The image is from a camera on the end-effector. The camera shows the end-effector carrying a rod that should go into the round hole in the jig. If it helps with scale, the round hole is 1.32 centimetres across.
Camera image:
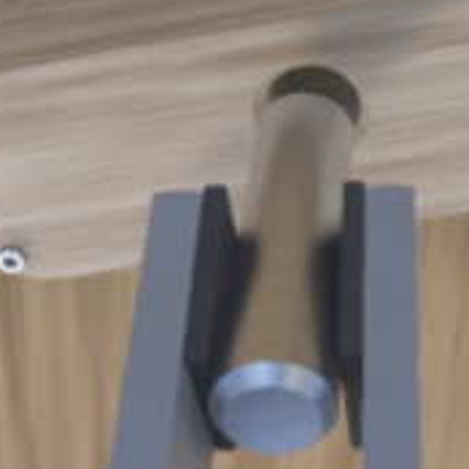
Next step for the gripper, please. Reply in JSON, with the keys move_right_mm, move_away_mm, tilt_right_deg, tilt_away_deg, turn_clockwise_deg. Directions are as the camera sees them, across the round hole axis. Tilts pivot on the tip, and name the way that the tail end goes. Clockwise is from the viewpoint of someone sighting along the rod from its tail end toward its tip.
{"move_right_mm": 0.6, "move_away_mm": 1.0, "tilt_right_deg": 0, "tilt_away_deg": 0, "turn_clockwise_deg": 0}
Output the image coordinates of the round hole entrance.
[312, 112]
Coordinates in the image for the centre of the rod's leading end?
[306, 127]
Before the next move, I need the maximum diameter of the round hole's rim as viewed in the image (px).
98 px
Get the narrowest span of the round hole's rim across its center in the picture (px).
81 px
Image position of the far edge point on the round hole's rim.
[307, 151]
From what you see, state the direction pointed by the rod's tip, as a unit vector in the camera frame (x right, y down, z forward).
[-0.01, -0.54, 0.84]
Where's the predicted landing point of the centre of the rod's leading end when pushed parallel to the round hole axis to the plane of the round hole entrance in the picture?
[308, 106]
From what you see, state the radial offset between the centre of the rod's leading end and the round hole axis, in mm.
1.1 mm
